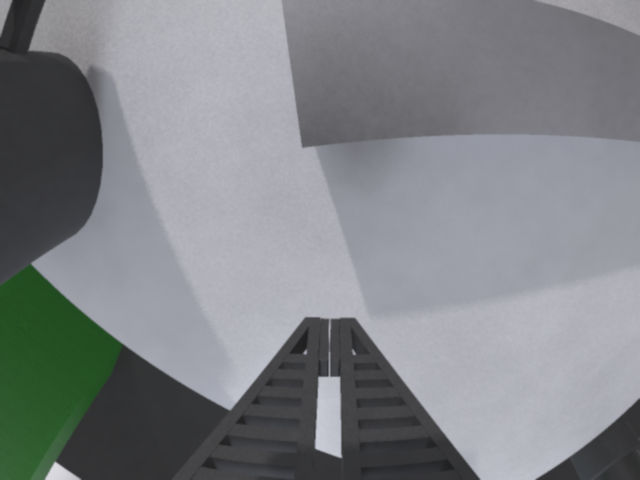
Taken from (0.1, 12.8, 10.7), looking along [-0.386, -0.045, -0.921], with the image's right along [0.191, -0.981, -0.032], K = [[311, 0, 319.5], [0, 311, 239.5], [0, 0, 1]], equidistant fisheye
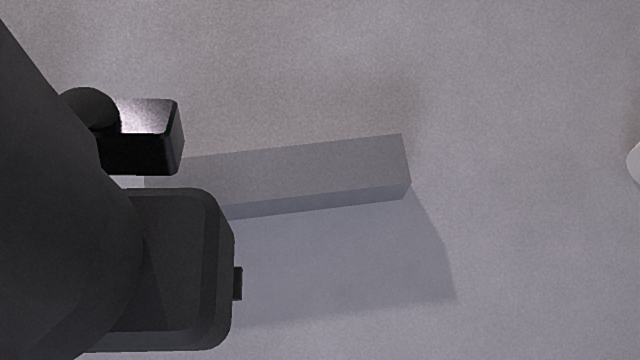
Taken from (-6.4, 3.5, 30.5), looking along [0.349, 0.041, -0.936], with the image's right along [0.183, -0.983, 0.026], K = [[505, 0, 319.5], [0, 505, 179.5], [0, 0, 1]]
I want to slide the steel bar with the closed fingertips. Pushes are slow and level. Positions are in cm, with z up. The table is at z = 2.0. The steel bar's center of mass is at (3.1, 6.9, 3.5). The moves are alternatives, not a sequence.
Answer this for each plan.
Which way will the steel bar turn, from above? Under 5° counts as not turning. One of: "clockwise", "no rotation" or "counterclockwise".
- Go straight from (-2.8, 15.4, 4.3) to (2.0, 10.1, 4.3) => clockwise
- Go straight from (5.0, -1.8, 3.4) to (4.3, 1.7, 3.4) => no rotation
